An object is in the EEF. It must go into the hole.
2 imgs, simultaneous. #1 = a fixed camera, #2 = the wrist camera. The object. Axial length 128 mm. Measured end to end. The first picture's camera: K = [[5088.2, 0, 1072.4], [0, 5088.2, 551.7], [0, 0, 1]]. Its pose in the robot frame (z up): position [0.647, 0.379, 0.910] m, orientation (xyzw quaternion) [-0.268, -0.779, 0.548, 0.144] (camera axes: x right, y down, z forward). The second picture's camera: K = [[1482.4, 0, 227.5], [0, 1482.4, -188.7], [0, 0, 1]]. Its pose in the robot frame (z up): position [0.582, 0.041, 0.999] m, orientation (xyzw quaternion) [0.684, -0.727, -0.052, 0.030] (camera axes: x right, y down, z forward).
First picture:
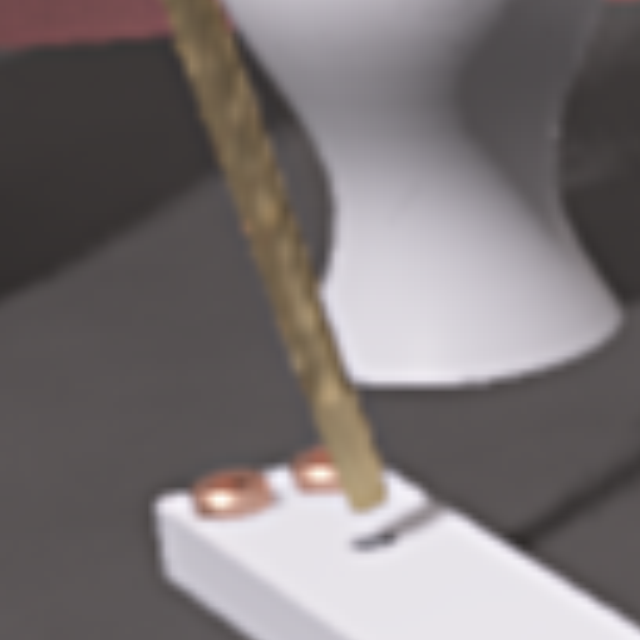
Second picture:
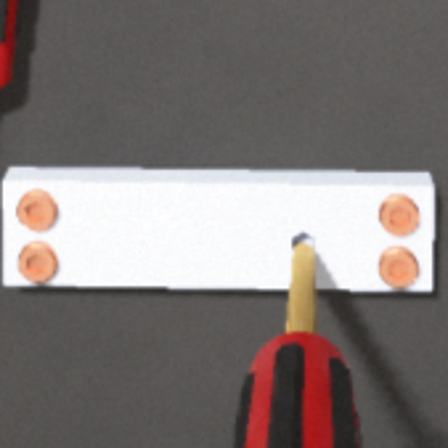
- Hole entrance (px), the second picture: (303, 244)
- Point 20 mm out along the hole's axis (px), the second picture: (306, 300)

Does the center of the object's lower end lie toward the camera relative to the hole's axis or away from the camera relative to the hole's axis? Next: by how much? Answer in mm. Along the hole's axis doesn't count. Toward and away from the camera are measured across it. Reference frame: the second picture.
0.2 mm away

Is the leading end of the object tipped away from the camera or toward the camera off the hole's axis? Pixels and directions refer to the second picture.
Away

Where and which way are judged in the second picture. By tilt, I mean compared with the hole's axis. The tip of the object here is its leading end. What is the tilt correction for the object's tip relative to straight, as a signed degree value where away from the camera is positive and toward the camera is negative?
-13°

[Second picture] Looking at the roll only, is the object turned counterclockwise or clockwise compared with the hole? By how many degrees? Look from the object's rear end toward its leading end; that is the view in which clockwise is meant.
Can't tell exactly from this view: probably between 12° clockwise and 15° counterclockwise. A closer look or another angle would help.
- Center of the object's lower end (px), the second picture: (303, 253)
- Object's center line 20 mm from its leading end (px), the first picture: (289, 277)
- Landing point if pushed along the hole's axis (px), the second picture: (303, 245)
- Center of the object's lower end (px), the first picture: (370, 503)
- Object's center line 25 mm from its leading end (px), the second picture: (302, 287)
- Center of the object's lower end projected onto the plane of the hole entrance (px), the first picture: (375, 541)
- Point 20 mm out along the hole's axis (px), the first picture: (342, 297)
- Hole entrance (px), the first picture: (373, 542)

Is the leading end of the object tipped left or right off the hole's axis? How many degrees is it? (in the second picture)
1° right
